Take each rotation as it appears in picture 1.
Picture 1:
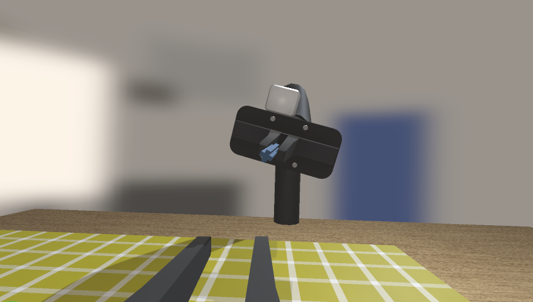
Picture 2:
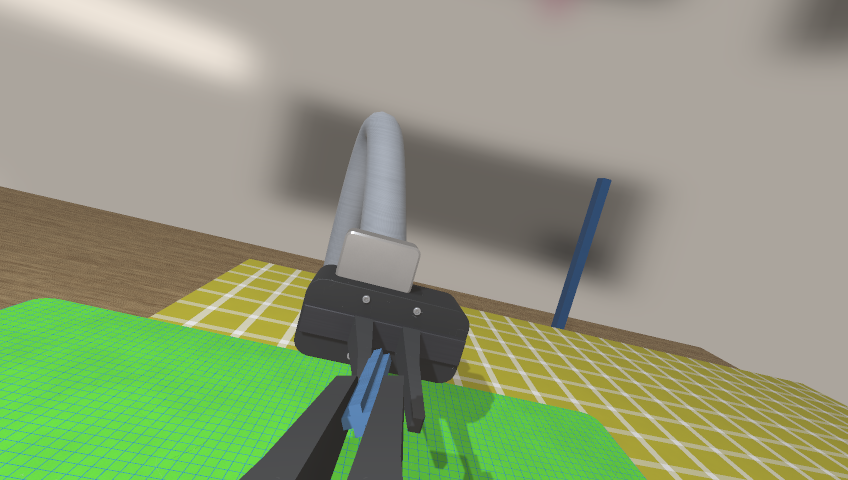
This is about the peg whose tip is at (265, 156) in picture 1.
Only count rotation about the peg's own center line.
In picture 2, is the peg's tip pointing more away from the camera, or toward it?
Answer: Away

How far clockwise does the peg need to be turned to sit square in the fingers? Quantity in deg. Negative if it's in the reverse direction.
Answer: -13

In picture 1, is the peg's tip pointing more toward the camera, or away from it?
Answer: Toward
